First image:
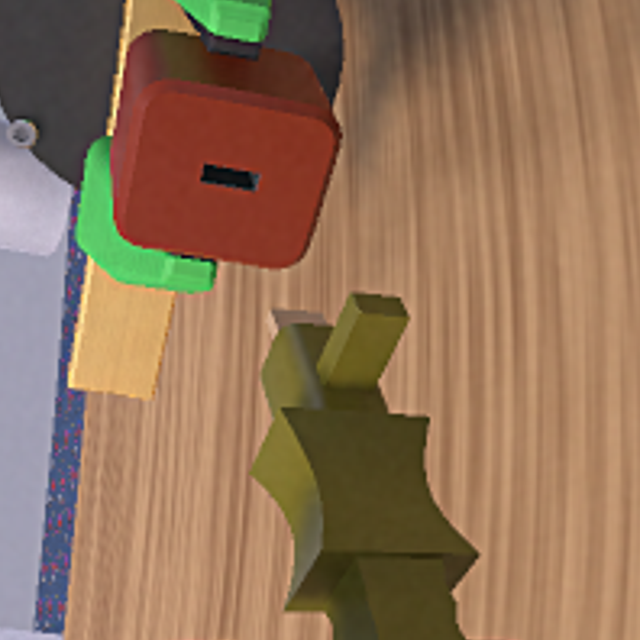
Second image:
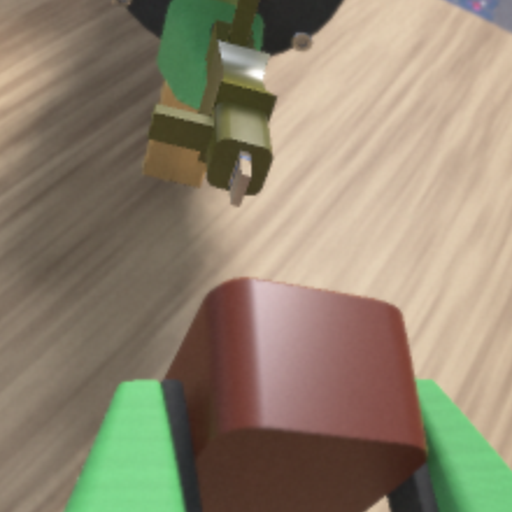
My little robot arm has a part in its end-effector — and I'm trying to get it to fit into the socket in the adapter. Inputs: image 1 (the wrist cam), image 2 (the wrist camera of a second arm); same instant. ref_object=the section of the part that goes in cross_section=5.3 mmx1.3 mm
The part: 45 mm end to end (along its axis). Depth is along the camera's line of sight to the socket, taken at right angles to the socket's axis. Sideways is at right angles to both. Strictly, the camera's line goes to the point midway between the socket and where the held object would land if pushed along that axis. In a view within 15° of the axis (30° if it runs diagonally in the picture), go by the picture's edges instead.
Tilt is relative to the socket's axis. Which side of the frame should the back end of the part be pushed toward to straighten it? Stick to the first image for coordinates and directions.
Left
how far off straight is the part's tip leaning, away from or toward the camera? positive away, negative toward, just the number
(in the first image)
-10°
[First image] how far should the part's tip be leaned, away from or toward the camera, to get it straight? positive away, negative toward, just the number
+10°
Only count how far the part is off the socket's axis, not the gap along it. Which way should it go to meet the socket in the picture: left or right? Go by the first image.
Left
